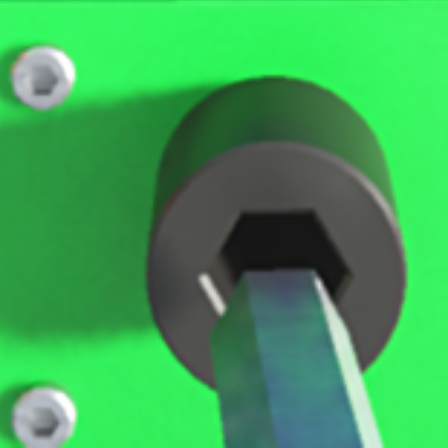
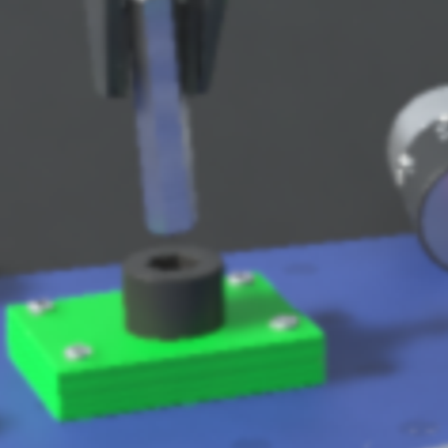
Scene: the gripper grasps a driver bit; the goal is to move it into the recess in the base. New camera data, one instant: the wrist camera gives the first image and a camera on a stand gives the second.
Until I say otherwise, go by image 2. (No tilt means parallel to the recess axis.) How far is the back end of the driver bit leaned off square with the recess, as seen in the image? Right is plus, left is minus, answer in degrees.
-4°

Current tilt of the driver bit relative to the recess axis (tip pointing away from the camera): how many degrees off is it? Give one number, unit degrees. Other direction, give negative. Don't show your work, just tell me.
6

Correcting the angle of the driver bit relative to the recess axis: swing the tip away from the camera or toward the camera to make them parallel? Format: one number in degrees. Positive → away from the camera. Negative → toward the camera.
-6

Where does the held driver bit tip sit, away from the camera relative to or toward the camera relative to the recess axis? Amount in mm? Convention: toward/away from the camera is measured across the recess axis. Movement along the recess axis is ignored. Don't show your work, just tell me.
0.0 mm

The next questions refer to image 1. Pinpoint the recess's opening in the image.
[276, 277]

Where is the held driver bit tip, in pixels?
[277, 330]

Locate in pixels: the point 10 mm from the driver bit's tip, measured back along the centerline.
[294, 409]

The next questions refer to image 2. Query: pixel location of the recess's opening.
[172, 262]

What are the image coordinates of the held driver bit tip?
[172, 226]

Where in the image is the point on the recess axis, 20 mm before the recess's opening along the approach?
[170, 158]

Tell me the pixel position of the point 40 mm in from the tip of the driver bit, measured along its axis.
[153, 21]

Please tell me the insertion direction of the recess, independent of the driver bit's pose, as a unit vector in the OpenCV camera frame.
[0.09, 0.88, 0.46]

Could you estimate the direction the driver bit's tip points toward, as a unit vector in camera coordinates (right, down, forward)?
[0.16, 0.83, 0.53]

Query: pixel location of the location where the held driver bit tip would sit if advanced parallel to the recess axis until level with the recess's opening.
[173, 262]

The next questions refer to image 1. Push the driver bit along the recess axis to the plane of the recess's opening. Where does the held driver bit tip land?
[275, 276]
